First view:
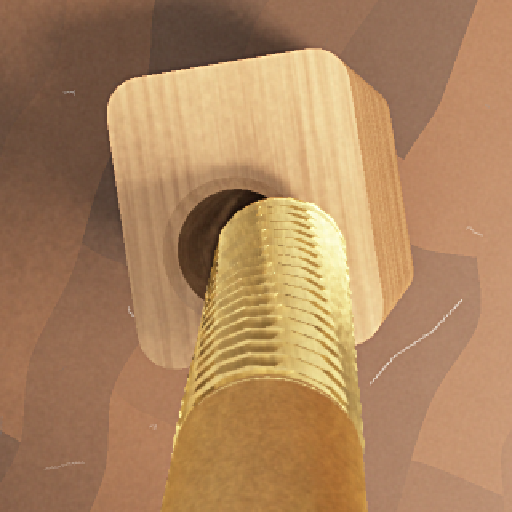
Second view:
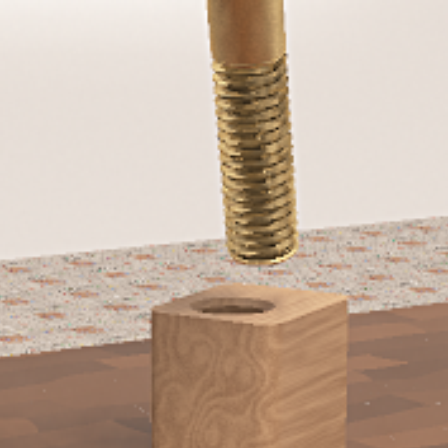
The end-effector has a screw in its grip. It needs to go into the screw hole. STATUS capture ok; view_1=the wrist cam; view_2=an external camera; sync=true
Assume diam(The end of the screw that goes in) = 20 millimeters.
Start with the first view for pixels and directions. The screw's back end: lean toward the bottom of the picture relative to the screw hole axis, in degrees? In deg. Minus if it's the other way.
17.7
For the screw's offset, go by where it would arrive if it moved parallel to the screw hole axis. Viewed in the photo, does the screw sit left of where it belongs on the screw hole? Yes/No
No
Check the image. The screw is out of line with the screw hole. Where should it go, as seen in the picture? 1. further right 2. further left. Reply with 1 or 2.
2
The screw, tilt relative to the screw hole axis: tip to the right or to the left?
left
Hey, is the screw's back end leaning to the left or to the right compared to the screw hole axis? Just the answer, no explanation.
right
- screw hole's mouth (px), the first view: (234, 250)
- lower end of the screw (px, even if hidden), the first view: (281, 257)
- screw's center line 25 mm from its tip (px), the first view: (276, 328)
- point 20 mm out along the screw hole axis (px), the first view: (205, 258)
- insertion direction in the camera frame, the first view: [0.14, 0.02, 0.99]
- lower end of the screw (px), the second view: (263, 249)
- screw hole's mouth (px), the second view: (231, 306)
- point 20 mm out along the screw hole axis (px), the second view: (231, 233)
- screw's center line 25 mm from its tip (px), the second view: (256, 165)
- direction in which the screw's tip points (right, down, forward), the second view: [0.06, 0.78, 0.62]
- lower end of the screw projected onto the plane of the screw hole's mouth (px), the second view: (262, 310)
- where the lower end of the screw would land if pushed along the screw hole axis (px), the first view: (298, 250)
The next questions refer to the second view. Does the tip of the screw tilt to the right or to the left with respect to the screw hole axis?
right
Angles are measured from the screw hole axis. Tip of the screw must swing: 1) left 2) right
1
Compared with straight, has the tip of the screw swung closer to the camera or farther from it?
farther
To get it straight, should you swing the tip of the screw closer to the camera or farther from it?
closer
